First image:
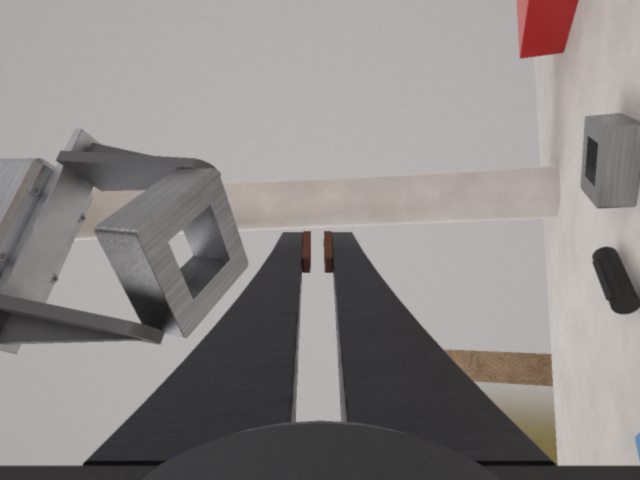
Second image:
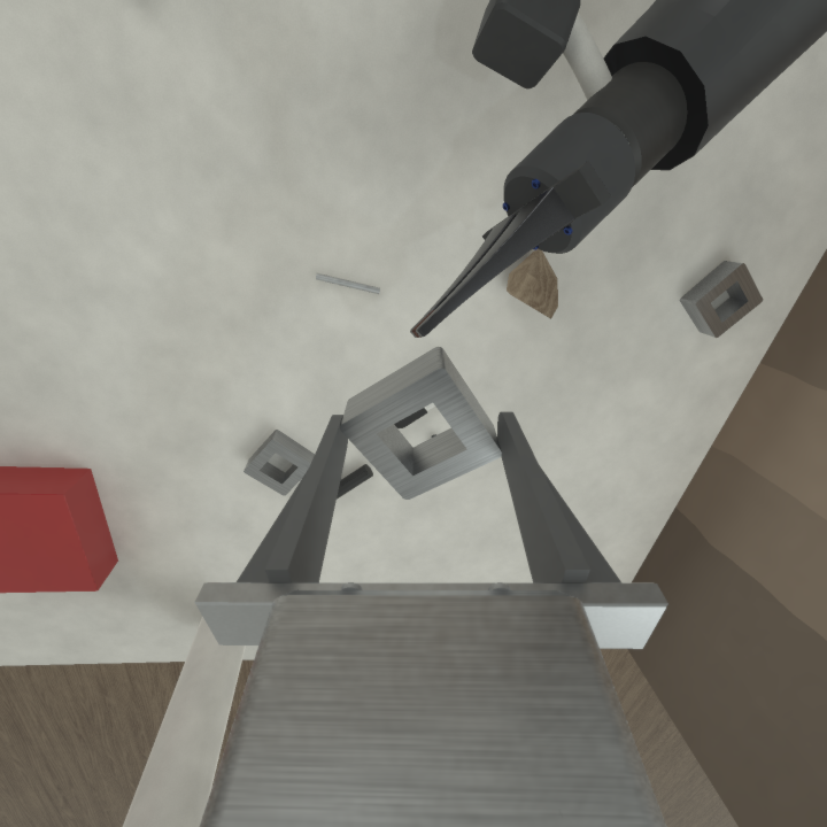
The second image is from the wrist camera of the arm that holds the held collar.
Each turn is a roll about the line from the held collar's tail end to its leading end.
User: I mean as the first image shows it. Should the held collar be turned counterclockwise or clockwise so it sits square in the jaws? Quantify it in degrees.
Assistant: counterclockwise, 32°
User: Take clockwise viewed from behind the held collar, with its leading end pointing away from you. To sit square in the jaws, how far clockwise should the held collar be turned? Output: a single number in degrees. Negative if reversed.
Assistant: 32
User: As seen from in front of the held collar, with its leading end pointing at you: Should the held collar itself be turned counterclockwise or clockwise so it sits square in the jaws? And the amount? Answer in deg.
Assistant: counterclockwise, 32°
